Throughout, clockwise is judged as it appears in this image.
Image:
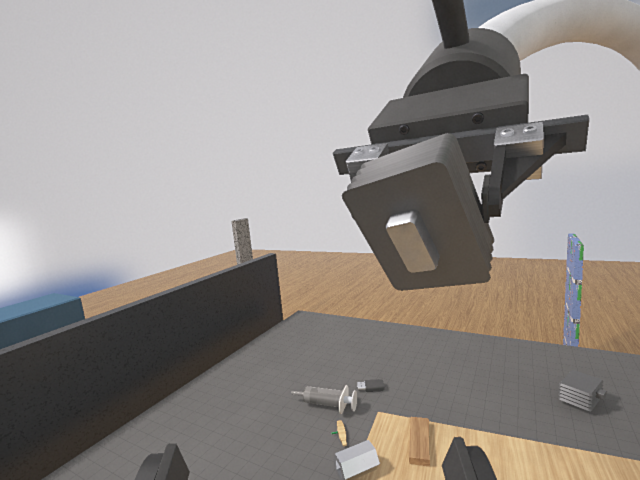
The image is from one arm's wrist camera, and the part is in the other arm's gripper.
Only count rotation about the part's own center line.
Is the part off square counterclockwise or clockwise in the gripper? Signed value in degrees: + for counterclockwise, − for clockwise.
13
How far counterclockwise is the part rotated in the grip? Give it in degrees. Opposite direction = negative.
13
